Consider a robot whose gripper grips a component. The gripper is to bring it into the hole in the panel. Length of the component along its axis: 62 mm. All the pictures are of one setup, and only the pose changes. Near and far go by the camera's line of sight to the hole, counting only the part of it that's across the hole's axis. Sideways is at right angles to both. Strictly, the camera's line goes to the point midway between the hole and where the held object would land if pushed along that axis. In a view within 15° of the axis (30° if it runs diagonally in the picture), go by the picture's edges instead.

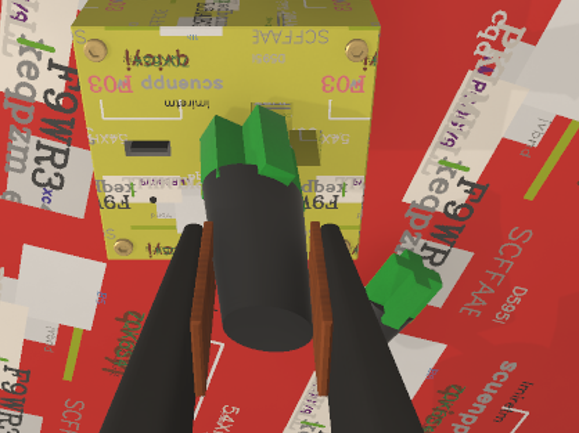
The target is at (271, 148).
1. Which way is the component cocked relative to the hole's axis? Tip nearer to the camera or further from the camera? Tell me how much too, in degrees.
9° nearer
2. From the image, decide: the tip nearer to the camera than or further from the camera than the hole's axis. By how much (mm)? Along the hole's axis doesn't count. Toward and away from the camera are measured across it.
3.1 mm nearer
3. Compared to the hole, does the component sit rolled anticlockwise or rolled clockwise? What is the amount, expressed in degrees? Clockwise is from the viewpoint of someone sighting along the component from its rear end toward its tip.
31° clockwise
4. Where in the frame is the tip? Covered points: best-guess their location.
(247, 141)
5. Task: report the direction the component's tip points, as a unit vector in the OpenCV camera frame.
[-0.08, -0.70, 0.71]

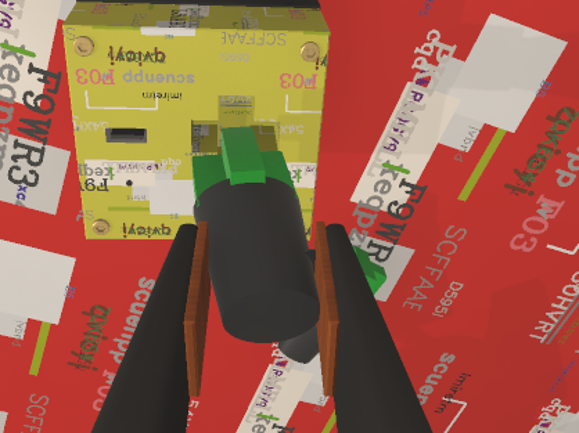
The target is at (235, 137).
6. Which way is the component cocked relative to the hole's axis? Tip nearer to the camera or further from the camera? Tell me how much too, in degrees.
2° nearer
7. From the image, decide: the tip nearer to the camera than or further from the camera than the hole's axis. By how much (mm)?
4.6 mm nearer
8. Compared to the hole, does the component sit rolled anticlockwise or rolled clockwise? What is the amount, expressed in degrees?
2° anticlockwise
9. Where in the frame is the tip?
(236, 165)
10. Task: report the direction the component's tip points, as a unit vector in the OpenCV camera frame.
[-0.14, -0.56, 0.82]

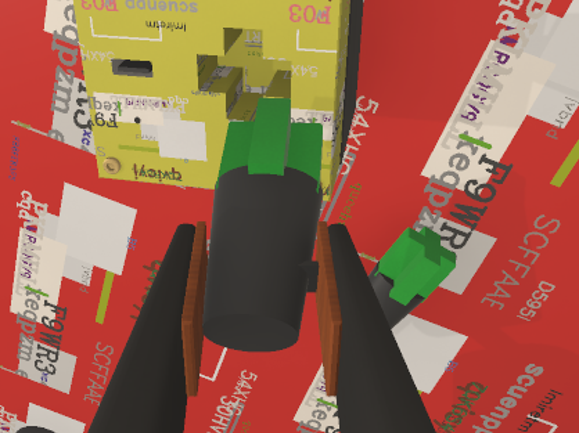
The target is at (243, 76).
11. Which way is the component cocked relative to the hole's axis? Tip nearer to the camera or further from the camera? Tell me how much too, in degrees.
11° nearer
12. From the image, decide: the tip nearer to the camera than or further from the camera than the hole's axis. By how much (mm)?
0.5 mm further
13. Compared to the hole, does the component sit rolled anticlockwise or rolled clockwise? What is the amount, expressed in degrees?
0°
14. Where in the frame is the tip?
(276, 133)
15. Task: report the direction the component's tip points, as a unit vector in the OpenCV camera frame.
[0.10, -0.75, 0.66]

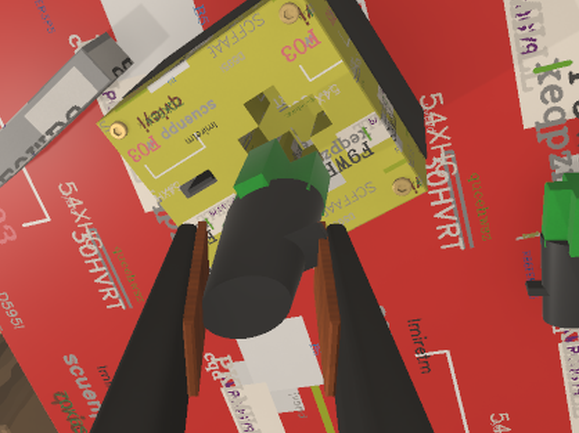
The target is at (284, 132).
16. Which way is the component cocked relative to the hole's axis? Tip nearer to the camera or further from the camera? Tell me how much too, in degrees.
1° further
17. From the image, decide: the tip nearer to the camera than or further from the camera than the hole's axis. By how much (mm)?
4.3 mm further
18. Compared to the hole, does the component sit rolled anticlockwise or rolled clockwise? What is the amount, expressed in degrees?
5° clockwise
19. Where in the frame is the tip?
(284, 180)
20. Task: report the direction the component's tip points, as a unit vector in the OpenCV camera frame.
[0.16, -0.47, 0.87]

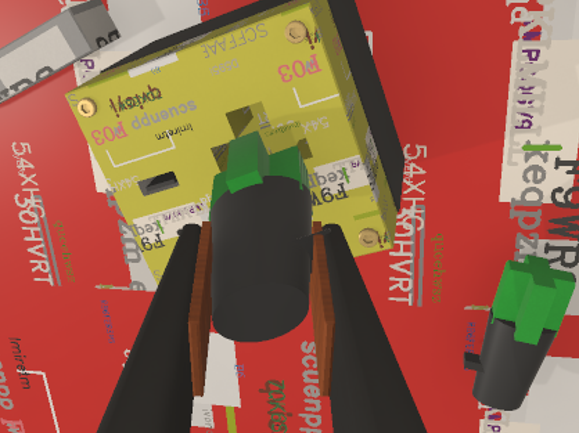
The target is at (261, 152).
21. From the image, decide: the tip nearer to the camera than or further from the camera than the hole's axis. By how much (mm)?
2.3 mm further
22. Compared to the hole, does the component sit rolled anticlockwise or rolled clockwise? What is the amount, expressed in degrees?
0°
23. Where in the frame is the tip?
(260, 171)
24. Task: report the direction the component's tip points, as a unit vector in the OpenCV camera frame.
[0.00, -0.52, 0.85]

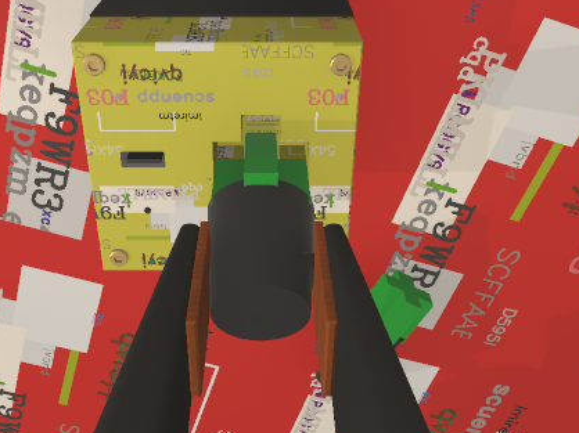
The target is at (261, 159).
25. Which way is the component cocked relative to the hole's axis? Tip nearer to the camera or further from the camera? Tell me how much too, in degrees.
0°
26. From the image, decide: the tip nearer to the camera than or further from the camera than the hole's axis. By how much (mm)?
0.0 mm
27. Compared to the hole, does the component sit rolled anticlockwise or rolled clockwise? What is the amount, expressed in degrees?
0°
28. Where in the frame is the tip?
(261, 171)
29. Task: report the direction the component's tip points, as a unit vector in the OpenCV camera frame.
[0.00, -0.52, 0.85]

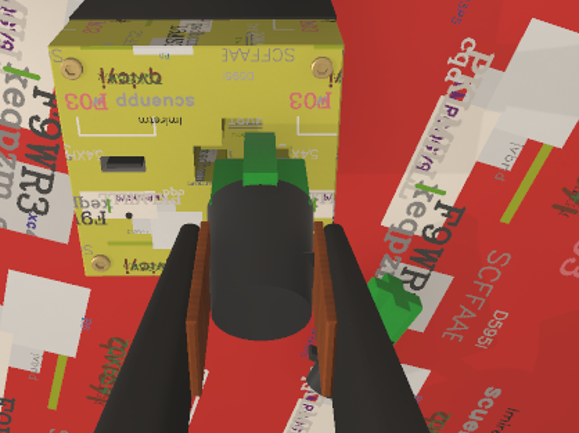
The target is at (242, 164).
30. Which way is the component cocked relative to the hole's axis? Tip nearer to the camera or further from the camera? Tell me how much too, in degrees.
0°
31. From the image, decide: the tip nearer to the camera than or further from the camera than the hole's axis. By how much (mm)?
0.2 mm nearer
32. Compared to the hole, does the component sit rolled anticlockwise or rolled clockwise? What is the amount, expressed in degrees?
0°
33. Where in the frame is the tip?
(259, 171)
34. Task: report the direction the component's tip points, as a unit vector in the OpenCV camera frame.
[-0.01, -0.52, 0.85]

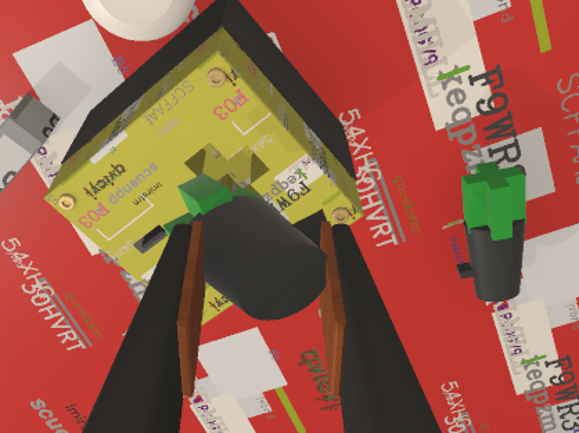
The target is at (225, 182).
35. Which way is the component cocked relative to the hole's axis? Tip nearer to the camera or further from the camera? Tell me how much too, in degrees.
20° further
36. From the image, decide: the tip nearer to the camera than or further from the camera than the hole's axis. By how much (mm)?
3.9 mm nearer
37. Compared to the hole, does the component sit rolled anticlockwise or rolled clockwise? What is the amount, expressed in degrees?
20° clockwise
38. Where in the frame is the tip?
(207, 217)
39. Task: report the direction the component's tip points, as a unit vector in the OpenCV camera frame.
[-0.32, -0.22, 0.92]
